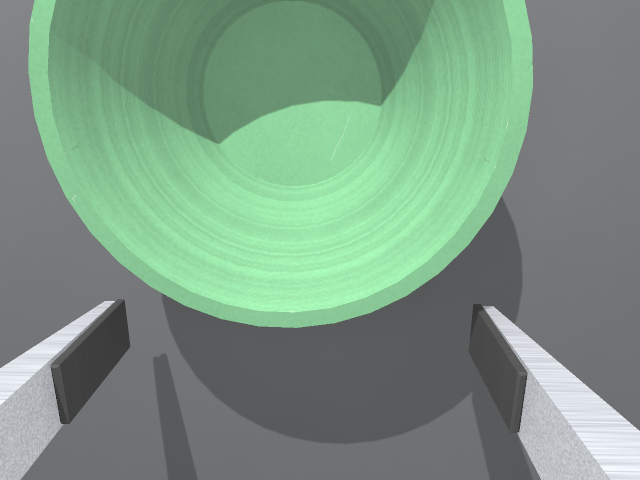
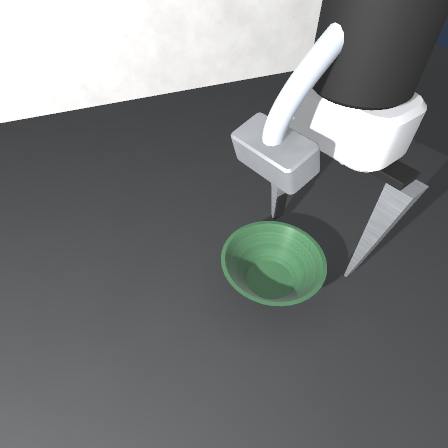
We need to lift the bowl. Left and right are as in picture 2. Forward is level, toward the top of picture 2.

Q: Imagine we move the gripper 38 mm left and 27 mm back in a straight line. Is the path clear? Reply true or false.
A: false
